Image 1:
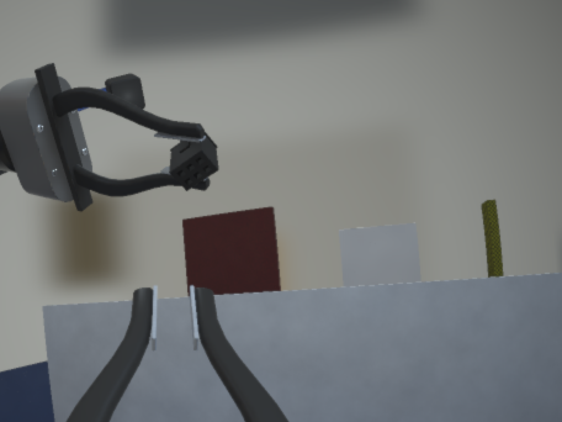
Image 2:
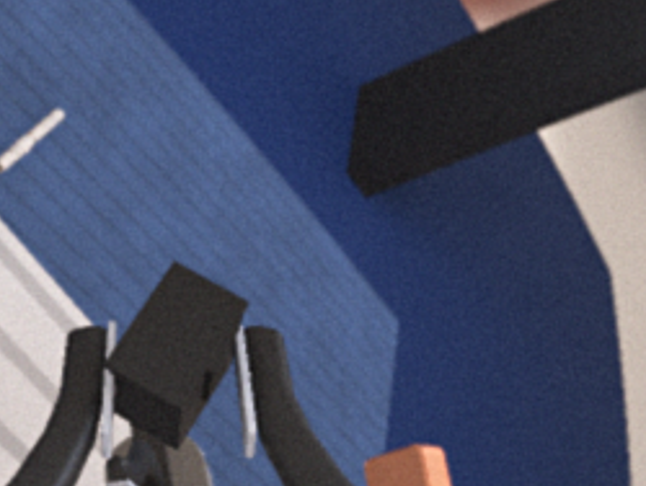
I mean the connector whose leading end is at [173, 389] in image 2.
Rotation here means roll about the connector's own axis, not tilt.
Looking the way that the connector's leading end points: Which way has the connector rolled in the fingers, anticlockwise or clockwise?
clockwise

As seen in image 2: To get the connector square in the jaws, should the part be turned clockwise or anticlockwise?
anticlockwise
